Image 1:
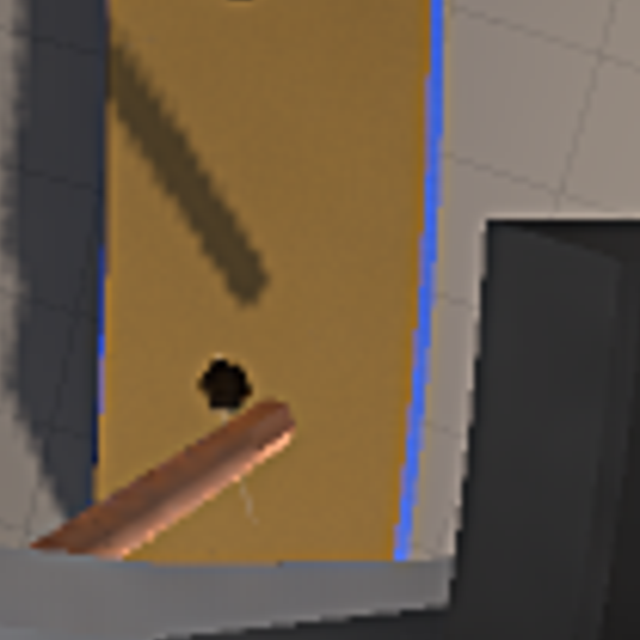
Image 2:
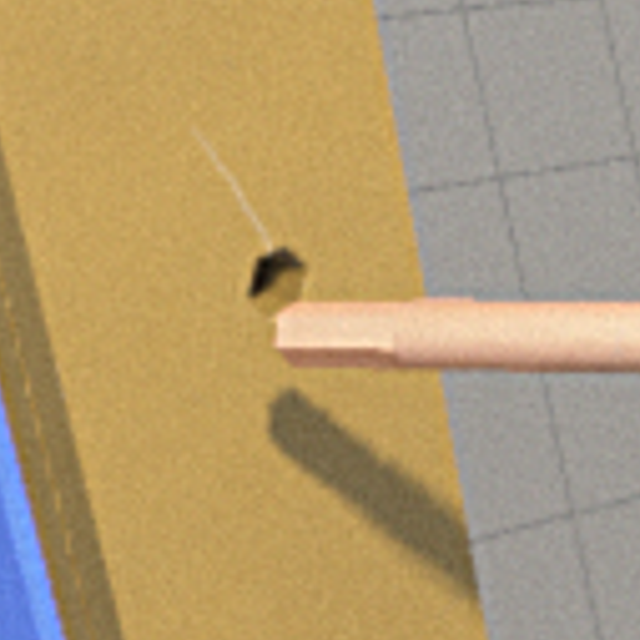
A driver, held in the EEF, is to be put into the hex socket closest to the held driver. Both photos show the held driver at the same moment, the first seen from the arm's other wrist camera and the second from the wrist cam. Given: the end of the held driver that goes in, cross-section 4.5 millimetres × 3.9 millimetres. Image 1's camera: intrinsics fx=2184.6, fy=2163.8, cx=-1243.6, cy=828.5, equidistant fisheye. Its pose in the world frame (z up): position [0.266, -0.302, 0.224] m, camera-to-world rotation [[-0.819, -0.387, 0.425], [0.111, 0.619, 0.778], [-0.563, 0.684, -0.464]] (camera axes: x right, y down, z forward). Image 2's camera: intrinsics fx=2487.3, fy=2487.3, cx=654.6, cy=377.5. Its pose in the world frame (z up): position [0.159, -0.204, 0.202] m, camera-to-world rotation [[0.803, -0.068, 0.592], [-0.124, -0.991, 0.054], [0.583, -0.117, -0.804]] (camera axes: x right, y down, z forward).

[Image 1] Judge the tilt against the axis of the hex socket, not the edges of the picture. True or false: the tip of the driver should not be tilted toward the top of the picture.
True
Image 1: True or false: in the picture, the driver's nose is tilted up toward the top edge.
True
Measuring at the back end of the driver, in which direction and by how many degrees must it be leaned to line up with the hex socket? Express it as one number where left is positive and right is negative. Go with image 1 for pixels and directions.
-18°
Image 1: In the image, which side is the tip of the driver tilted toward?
Right
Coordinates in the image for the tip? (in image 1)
(276,421)
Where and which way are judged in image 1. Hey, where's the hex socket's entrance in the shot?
(225,385)
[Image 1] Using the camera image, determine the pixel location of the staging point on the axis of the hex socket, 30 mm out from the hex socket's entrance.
(197,464)
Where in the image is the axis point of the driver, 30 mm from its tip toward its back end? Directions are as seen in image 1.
(133,514)
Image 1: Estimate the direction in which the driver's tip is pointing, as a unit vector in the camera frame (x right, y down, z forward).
[0.85, -0.37, 0.37]
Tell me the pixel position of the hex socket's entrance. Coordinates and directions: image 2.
(280,283)
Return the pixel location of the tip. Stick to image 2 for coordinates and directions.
(292,334)
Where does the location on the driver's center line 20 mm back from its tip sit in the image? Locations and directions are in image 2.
(542,336)
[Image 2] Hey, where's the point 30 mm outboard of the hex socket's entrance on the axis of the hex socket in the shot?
(551,376)
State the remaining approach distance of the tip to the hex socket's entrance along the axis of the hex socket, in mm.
9.6 mm
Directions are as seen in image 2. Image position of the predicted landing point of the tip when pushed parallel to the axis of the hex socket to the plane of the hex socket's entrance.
(214,305)
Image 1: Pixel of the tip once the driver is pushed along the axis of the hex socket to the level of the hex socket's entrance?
(281,397)
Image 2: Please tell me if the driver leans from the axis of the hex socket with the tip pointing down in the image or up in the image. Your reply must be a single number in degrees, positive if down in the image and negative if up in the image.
+15
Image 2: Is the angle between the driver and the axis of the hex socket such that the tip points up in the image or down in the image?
Down
